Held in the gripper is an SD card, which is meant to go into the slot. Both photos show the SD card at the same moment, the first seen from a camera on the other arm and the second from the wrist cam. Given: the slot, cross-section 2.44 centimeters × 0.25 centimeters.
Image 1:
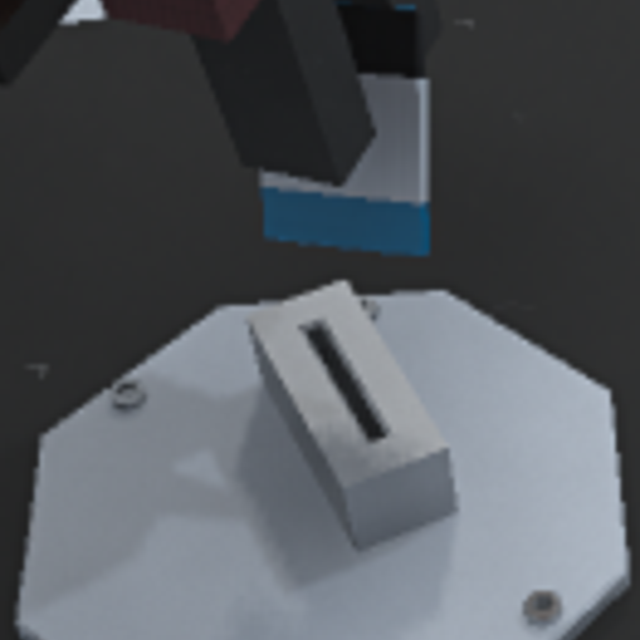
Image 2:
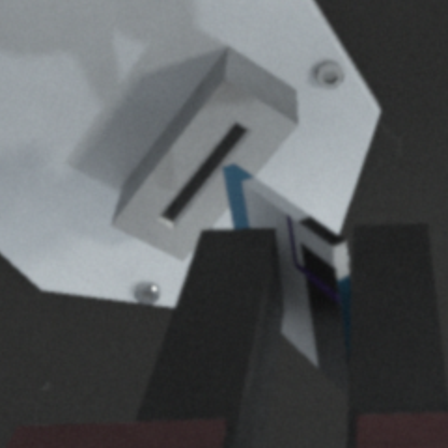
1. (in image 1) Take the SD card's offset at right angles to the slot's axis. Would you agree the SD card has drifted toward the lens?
No
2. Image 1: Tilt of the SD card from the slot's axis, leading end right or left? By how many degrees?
9° left
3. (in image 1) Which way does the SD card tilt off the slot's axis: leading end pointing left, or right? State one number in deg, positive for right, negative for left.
-9
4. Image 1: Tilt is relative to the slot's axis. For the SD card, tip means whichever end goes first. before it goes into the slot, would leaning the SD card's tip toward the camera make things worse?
yes
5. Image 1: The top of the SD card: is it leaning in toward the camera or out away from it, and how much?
Out away from the camera, 29 degrees
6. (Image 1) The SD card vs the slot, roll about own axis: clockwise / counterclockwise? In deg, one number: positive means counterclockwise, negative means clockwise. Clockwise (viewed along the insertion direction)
41
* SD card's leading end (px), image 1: (346, 246)
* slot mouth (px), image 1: (344, 379)
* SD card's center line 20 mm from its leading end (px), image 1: (341, 96)
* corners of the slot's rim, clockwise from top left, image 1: (303, 327), (320, 321), (386, 433), (369, 439)
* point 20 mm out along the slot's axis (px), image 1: (322, 274)
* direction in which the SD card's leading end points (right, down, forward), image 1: [-0.04, 0.94, 0.33]
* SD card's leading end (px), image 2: (239, 232)
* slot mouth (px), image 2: (202, 176)
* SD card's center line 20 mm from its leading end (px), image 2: (302, 284)
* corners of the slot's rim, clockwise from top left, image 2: (235, 124), (247, 132), (172, 224), (159, 218)
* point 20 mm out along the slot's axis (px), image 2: (192, 246)
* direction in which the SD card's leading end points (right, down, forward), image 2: [-0.59, -0.28, 0.76]
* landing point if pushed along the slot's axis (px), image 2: (243, 170)
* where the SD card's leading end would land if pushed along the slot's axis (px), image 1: (364, 342)
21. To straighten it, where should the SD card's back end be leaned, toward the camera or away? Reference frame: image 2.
It should be leaned away from the camera.
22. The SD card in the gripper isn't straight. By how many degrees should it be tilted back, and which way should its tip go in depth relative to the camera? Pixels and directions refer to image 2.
16°, tip toward the camera
